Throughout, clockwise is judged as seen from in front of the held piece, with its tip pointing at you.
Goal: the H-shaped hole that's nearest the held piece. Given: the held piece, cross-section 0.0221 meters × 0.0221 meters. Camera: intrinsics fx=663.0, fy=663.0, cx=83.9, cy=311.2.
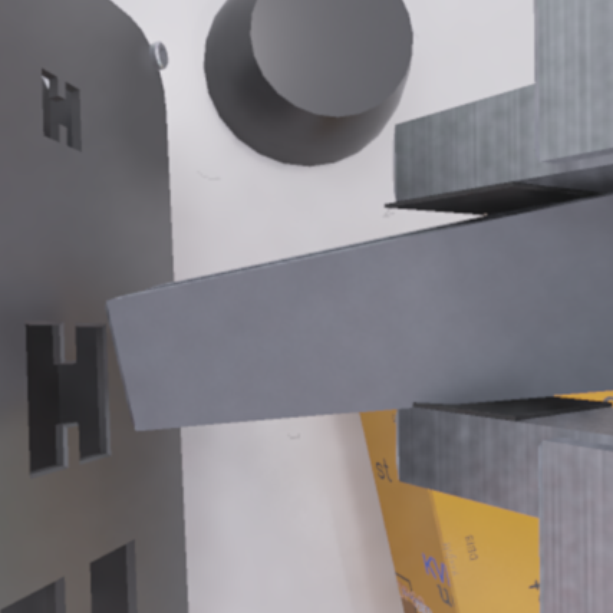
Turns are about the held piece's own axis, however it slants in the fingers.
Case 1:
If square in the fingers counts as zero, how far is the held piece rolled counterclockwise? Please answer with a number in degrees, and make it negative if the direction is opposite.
-8
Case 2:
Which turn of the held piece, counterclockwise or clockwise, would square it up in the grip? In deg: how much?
Counterclockwise, 8 deg
